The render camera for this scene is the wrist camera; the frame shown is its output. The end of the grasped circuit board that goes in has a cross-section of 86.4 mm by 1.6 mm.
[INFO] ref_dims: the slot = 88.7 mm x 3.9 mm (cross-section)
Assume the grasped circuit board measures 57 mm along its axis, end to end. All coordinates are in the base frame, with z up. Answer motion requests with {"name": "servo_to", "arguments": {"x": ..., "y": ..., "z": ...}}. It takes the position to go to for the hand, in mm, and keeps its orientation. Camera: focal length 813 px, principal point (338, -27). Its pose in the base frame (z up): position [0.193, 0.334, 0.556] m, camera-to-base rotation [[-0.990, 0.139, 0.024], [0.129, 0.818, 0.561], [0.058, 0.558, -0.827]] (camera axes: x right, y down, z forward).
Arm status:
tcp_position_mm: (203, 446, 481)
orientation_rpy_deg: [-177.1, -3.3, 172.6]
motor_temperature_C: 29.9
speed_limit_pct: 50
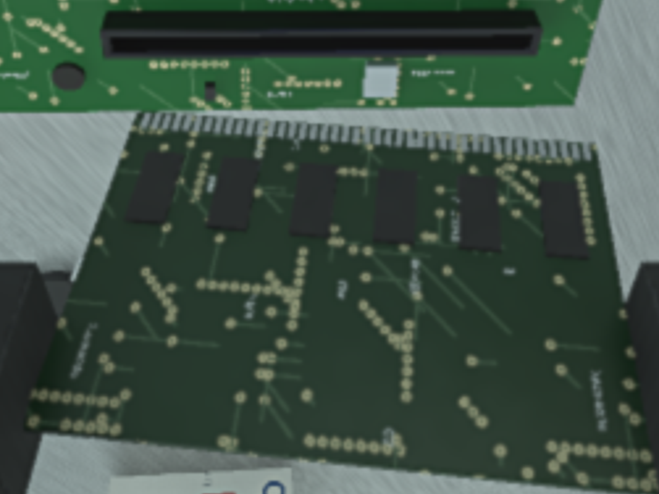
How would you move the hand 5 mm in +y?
{"name": "servo_to", "arguments": {"x": 203, "y": 451, "z": 481}}
